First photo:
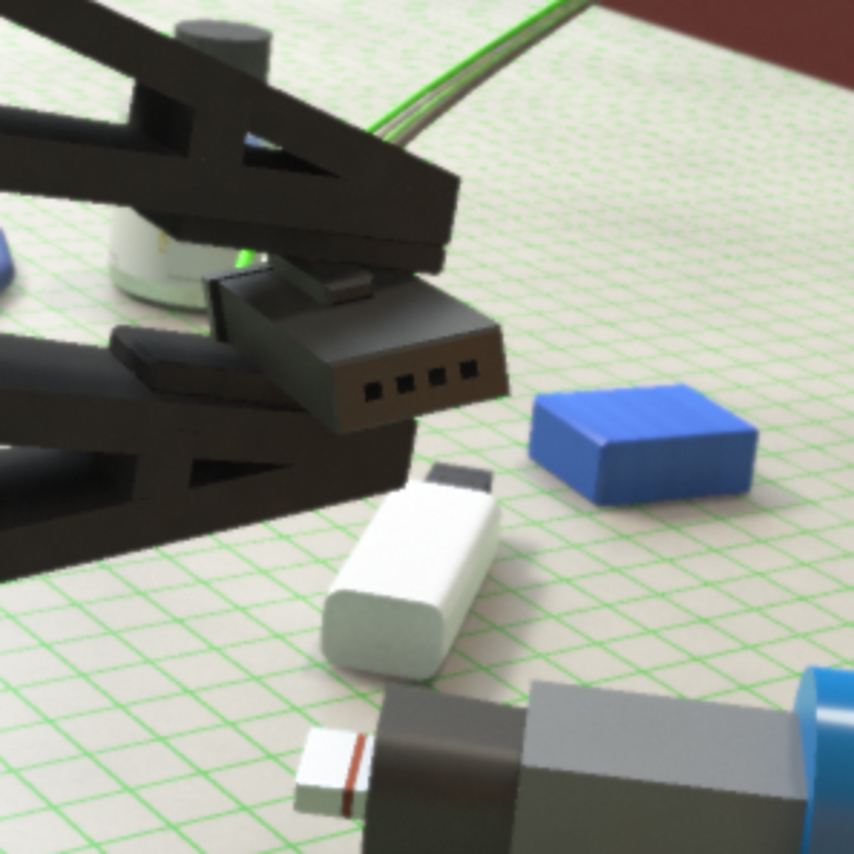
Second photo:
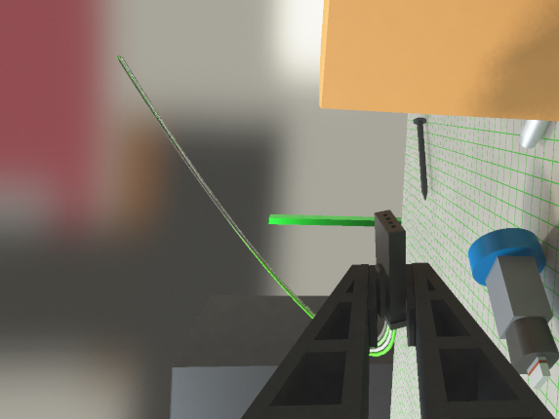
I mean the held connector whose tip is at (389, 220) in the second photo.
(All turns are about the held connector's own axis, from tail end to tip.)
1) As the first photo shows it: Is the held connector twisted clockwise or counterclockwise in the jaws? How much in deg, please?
counterclockwise, 19.1 degrees
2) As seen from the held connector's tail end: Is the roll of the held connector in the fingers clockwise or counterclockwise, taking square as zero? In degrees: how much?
clockwise, 19.1 degrees
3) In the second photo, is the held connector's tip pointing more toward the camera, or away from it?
toward
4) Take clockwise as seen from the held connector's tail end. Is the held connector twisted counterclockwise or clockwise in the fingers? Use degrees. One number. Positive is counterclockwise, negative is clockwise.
-19.1
